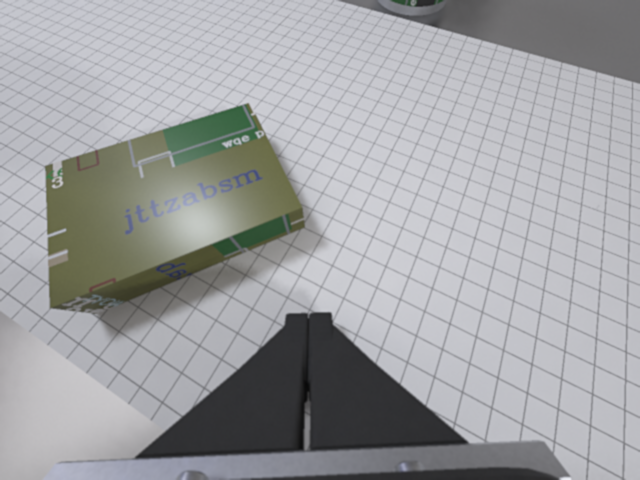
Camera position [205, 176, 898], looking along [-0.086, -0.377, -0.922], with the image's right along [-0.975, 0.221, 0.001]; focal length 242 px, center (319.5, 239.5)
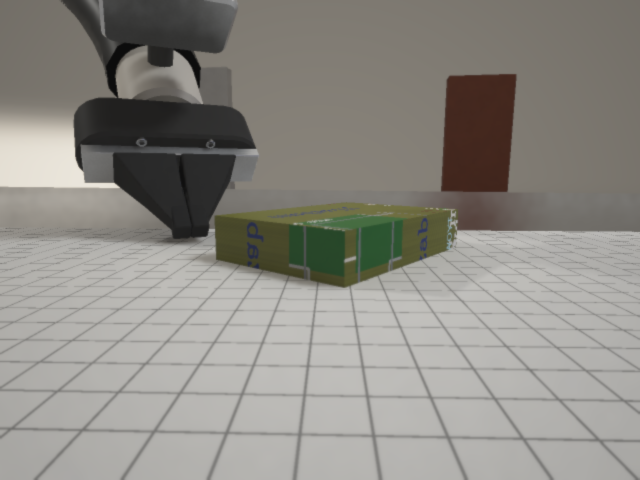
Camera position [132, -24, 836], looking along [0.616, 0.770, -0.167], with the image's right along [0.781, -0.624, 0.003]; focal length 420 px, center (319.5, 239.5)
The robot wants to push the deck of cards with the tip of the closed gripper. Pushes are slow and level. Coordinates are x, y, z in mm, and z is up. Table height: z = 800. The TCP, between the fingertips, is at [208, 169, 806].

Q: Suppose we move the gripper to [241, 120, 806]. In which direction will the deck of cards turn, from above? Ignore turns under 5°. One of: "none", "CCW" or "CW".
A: none
